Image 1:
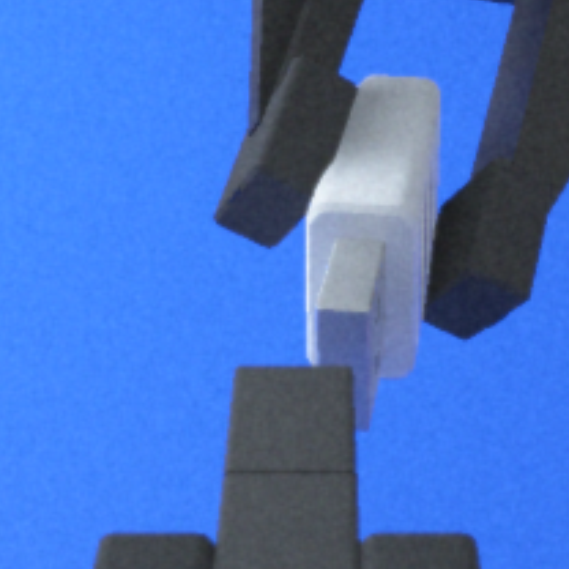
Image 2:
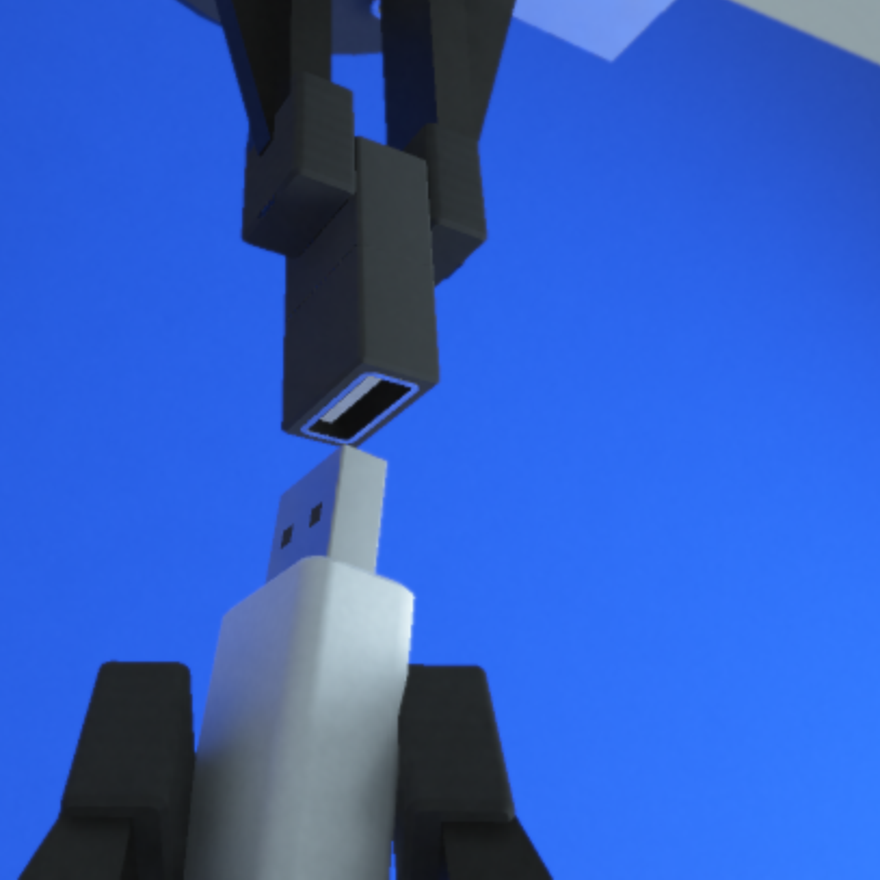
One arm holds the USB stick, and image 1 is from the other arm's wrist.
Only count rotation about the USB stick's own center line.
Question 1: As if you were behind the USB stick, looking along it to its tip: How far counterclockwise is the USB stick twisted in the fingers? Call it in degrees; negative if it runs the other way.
-29
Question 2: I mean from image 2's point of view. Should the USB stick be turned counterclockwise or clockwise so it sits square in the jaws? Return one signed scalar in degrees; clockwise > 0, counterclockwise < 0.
-29
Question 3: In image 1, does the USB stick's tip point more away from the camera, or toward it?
toward
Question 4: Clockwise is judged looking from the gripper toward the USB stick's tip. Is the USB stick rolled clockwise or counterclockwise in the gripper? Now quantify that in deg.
clockwise, 29°
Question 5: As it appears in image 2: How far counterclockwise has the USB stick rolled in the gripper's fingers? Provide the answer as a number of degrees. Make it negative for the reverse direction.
-29
